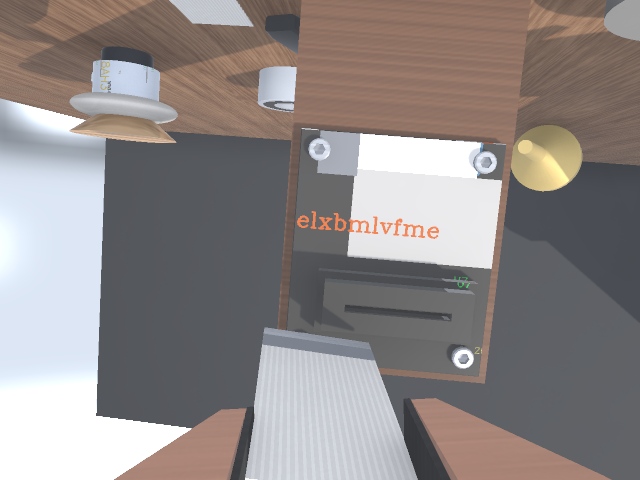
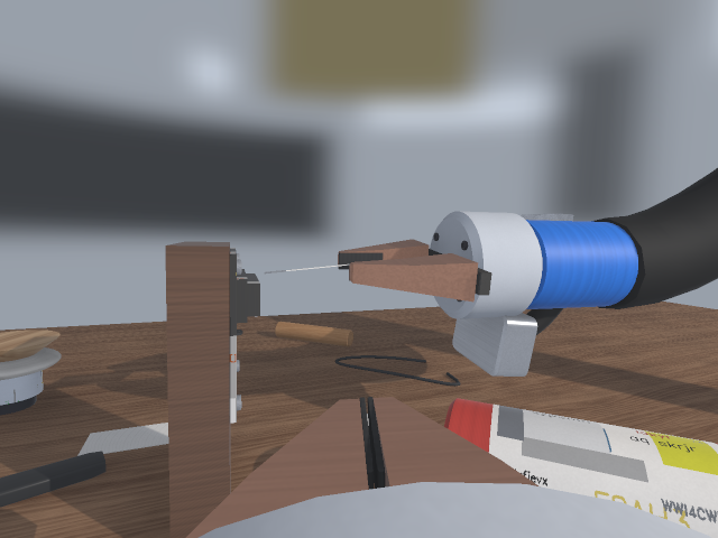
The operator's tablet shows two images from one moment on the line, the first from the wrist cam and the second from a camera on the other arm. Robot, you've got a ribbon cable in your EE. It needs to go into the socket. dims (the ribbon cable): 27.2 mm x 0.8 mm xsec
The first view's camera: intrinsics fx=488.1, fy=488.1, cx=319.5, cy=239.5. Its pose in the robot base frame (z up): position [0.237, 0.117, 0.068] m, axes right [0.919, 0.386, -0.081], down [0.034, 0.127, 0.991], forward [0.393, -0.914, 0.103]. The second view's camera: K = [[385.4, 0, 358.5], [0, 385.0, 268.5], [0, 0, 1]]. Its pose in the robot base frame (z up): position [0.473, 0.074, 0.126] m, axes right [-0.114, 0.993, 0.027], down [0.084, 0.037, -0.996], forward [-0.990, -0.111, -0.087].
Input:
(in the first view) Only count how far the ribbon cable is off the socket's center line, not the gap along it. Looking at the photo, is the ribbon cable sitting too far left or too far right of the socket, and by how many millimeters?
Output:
Too far left, 21.7 mm

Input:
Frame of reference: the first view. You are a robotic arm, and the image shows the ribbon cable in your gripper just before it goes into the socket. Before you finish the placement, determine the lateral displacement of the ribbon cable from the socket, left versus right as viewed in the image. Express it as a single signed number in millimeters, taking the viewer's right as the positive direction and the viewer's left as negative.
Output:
-21.7 mm

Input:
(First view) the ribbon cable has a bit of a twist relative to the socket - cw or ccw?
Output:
cw
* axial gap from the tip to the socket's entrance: 5.1 mm
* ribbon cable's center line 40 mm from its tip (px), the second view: [343, 265]
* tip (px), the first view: [316, 336]
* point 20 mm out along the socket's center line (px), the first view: [408, 334]

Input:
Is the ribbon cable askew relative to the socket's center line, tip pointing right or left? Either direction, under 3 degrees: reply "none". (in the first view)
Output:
left

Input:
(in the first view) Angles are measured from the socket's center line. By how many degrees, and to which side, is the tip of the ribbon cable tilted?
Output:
4° to the left
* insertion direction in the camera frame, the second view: [-0.95, 0.00, -0.31]

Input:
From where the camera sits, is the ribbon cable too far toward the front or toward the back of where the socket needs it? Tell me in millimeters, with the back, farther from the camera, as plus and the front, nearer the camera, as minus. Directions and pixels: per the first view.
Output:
+1.5 mm

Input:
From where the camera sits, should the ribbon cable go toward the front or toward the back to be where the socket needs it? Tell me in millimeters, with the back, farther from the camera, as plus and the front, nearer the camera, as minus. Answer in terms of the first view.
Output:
-1.5 mm
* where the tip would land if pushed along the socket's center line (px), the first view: [317, 330]
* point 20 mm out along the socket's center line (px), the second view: [301, 291]

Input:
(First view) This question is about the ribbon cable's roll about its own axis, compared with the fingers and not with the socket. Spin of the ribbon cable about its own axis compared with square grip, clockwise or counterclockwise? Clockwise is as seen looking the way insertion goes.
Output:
clockwise
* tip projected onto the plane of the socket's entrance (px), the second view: [254, 272]
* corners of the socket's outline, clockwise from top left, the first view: [344, 305], [451, 314], [450, 320], [344, 311]
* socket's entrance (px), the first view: [397, 312]
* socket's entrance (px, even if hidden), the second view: [257, 292]
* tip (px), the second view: [265, 272]
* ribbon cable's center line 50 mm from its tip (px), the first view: [333, 466]

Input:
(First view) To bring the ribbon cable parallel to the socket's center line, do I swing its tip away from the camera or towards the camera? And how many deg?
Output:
away, 7 degrees

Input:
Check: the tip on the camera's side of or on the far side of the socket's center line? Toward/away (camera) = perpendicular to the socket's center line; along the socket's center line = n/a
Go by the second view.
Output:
far side

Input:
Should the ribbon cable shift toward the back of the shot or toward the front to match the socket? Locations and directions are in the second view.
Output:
Toward the front
